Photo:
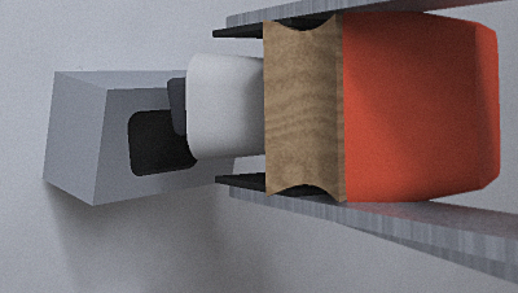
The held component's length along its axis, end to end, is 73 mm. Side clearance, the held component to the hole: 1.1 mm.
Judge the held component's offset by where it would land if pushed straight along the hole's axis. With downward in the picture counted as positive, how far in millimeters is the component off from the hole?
-11.7 mm
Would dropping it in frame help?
Yes
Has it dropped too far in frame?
No
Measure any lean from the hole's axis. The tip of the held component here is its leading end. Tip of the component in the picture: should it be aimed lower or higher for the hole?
higher
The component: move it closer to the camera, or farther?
Farther
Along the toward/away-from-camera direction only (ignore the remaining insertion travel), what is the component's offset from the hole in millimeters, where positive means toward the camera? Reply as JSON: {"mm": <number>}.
{"mm": 4.6}
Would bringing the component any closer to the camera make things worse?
Yes
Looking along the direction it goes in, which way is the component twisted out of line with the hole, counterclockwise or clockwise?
It's twisted 3° clockwise out of line.
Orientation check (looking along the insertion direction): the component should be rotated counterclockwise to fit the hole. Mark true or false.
True
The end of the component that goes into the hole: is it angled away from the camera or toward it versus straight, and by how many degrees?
Toward the camera, 9°
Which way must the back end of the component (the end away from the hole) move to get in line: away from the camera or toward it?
Toward it
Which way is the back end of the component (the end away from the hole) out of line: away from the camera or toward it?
Away from the camera
